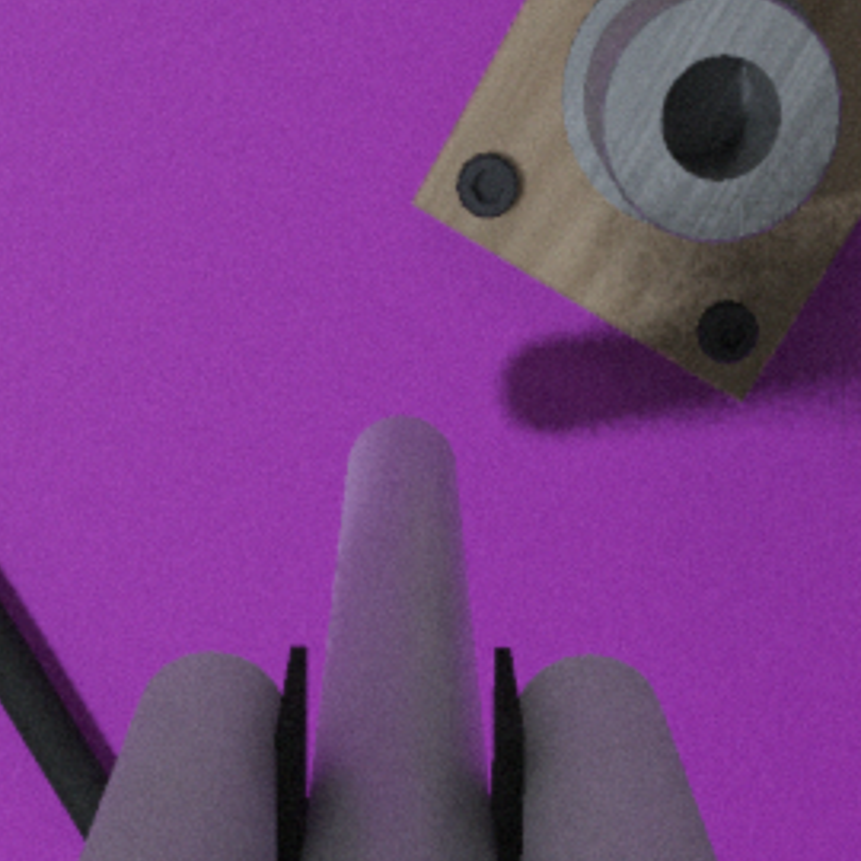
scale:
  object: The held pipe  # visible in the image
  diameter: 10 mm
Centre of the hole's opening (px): (721, 118)
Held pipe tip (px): (402, 469)
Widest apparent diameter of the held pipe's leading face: 108 px
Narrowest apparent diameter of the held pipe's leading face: 107 px
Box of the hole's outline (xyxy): [661, 55, 781, 180]
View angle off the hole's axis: 9°
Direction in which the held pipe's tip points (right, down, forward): [0.00, -0.37, 0.93]

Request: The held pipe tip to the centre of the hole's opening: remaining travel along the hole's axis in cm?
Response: Hard to tell when looking along the axis: roughly 0.00 to 1.80 cm. A side view would settle it.
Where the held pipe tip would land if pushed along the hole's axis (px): (402, 459)

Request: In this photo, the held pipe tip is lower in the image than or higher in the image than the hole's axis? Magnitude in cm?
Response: 3.05 cm lower

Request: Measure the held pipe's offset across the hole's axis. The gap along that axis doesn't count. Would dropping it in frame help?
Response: No

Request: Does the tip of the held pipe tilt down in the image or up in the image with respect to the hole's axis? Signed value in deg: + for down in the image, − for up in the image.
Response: 3

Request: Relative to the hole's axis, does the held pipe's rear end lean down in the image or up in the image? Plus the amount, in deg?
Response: 3° up

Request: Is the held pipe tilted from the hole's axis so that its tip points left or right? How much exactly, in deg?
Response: 0°
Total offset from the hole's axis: 4.17 cm
